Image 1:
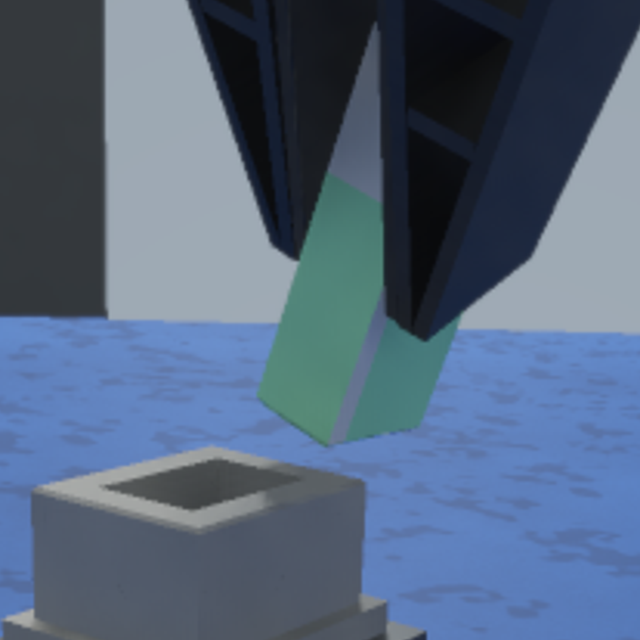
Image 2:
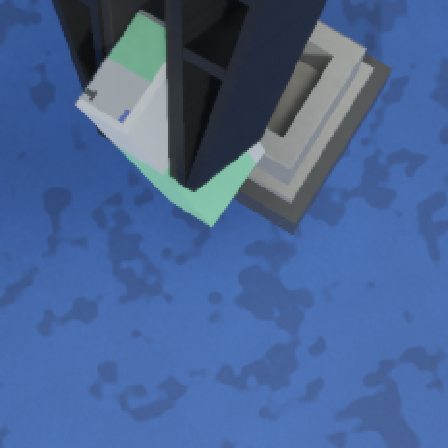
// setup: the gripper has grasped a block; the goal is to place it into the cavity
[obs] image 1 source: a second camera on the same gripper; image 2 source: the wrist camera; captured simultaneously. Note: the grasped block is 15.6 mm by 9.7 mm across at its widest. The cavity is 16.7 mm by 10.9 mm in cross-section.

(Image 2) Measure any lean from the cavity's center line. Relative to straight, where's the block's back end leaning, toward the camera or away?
It's leaning away from the camera.
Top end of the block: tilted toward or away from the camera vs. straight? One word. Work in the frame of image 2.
away
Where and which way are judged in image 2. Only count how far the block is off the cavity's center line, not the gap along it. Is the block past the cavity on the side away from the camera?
No
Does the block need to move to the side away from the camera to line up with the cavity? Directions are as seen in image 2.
Yes
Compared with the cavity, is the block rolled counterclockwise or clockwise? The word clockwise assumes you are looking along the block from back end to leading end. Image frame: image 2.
clockwise
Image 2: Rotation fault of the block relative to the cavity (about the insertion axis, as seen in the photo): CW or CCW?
CW
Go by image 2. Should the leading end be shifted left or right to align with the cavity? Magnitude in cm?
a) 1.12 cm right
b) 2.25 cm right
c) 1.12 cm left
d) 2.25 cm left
a
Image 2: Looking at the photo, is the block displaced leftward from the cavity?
Yes
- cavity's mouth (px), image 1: (205, 482)
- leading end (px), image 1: (337, 419)
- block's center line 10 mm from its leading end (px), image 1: (369, 329)
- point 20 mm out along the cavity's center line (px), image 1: (209, 255)
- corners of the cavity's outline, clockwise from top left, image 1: (97, 487), (217, 458), (307, 478), (192, 511)
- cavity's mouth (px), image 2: (282, 80)
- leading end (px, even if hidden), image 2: (218, 178)
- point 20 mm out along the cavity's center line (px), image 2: (286, 36)
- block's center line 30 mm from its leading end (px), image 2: (152, 95)
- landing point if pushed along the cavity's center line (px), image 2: (218, 182)
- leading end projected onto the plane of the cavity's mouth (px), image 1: (336, 448)
